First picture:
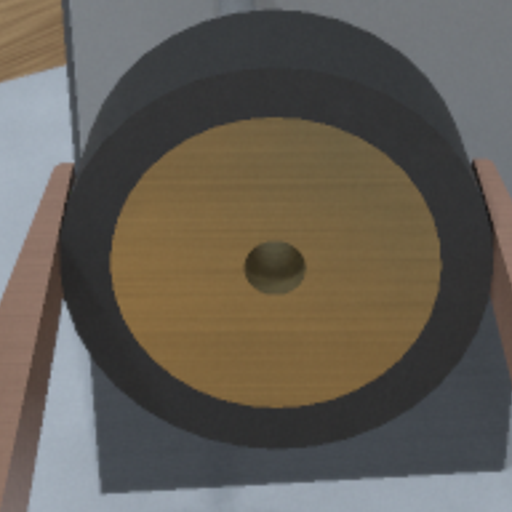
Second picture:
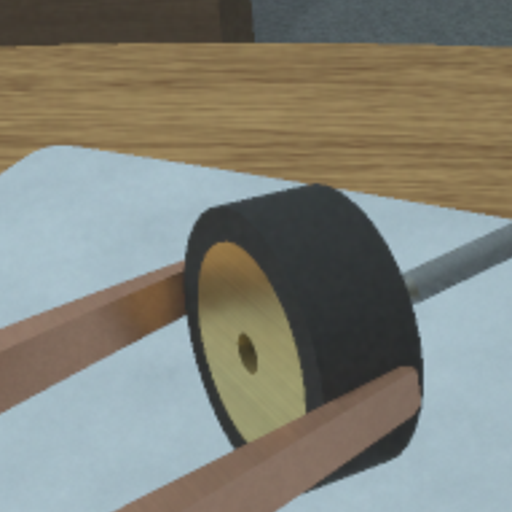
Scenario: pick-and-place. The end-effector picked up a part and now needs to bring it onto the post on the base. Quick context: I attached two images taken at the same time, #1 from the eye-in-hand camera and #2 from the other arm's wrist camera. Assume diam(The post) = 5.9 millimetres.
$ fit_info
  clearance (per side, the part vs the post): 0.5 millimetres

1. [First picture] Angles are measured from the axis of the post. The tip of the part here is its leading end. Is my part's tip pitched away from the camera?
Yes.

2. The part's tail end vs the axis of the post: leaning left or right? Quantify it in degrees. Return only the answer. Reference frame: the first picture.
left, 4°

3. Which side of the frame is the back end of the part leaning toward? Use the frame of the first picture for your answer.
Left

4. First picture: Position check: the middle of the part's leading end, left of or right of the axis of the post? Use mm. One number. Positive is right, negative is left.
1

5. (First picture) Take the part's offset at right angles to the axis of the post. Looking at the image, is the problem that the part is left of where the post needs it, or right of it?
It's right of it.

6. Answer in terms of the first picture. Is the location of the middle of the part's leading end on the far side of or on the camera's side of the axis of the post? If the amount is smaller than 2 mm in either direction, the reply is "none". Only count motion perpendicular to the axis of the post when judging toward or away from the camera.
none
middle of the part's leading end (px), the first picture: [273, 187]
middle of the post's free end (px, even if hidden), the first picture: [254, 130]
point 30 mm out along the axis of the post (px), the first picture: [274, 274]
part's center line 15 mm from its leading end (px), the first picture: [274, 252]
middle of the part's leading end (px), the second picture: [344, 324]
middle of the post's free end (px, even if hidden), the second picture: [403, 291]
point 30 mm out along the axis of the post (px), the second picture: [259, 361]
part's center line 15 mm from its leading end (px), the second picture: [265, 348]
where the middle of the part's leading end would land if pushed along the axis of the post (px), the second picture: [408, 293]
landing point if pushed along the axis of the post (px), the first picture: [264, 127]
